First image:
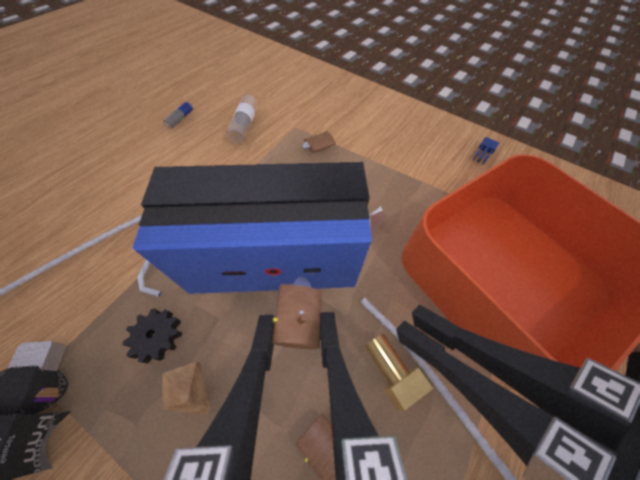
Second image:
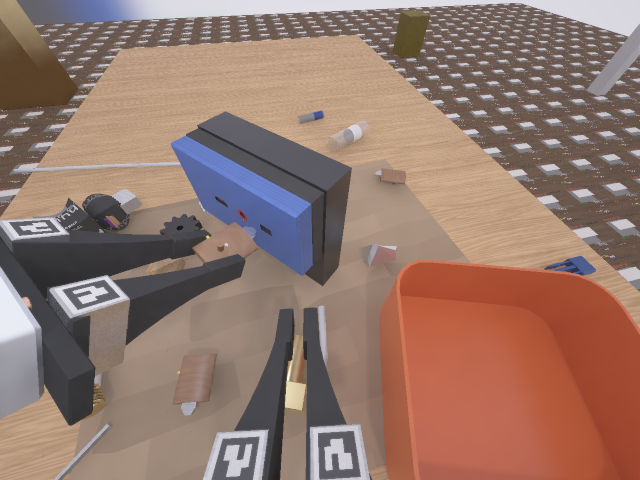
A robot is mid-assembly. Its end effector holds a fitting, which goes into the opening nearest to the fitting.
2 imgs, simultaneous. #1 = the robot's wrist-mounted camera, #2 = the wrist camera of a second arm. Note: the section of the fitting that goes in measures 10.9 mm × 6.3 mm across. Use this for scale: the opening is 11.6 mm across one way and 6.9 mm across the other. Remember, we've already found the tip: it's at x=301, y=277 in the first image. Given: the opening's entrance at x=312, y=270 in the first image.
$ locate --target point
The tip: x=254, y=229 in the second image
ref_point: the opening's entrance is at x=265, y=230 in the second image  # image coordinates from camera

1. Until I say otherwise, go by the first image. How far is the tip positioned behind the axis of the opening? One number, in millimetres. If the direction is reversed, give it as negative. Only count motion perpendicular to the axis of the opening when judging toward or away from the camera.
0
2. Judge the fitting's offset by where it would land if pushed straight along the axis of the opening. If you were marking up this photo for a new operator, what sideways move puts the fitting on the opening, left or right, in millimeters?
Right, 7 mm
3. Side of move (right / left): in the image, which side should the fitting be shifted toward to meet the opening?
Right
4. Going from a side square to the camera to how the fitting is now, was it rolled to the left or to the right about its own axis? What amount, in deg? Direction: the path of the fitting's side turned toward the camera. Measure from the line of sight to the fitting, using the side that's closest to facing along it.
Can't tell exactly from this view: probably between 9.0° right and 37.0° right. I'd look again from closer, or from another side.
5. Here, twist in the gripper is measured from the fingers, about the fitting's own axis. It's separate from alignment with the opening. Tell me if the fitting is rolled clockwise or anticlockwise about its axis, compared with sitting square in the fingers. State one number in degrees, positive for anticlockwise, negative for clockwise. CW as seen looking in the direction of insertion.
-18.7
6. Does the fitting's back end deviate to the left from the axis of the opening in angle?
Yes
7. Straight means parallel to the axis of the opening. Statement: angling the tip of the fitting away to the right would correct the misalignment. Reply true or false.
false
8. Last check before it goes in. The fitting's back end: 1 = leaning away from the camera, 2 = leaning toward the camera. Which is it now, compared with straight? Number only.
2
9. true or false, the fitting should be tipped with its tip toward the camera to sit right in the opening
true
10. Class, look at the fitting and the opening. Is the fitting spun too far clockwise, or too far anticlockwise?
clockwise
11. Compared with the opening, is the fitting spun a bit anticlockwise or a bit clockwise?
clockwise
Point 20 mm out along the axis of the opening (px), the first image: x=313, y=299
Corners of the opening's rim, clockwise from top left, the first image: x=303, y=268, x=321, y=267, x=321, y=272, x=303, y=272
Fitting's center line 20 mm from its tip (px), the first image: x=299, y=307
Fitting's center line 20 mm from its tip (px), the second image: x=232, y=244
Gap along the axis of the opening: 5 mm
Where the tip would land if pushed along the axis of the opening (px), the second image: x=259, y=225
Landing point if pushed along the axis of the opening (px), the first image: x=301, y=270
